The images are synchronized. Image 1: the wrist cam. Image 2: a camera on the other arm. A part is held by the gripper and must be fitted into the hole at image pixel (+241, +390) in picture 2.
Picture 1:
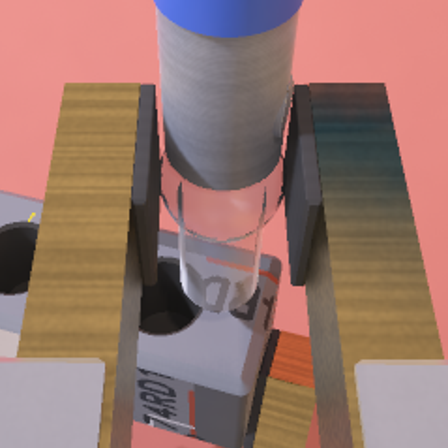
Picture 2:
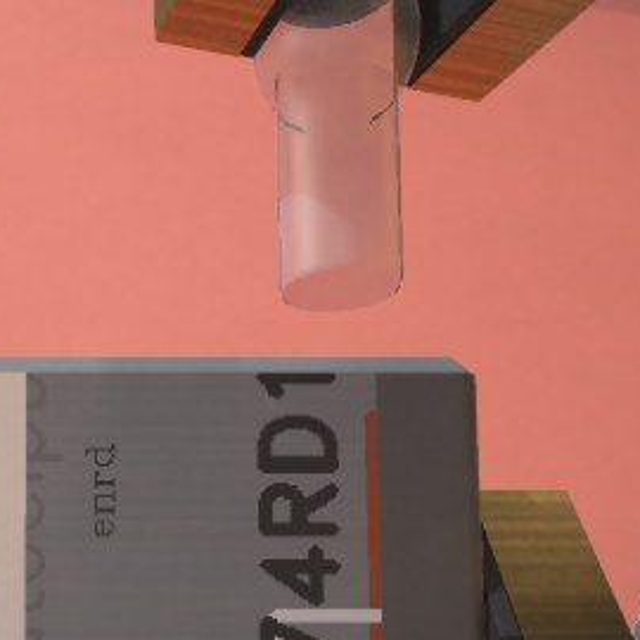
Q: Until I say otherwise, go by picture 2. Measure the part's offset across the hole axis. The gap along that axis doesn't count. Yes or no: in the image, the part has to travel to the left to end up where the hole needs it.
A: Yes
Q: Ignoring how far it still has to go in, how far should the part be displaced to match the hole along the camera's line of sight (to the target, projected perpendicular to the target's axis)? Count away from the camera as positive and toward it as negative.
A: -2 mm
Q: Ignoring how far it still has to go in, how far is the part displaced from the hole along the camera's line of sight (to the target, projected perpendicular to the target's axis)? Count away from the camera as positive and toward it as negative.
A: +2 mm
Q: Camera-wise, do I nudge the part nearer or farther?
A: nearer
